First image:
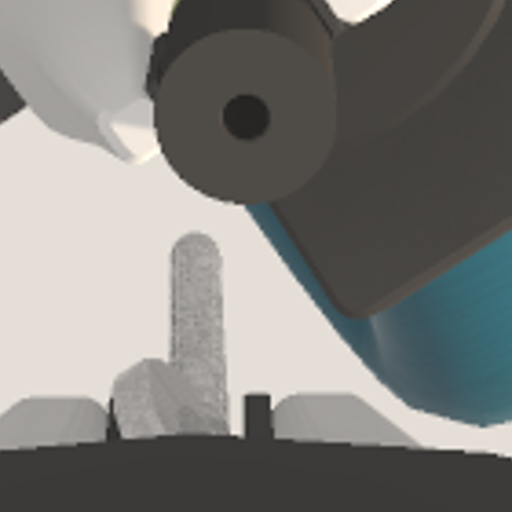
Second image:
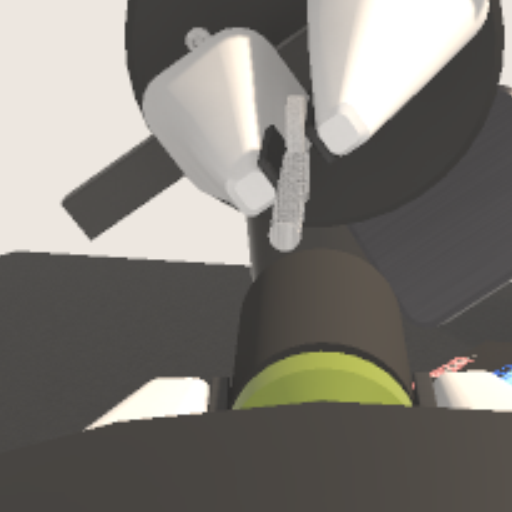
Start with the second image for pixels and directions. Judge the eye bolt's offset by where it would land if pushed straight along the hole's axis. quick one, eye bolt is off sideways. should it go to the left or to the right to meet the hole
to the right
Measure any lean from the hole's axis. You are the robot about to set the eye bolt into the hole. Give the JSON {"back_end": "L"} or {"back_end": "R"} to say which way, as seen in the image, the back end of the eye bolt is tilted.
{"back_end": "R"}
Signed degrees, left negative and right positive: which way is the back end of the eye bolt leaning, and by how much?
+2.2°
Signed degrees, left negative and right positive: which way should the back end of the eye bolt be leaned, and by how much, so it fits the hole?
-2.2°
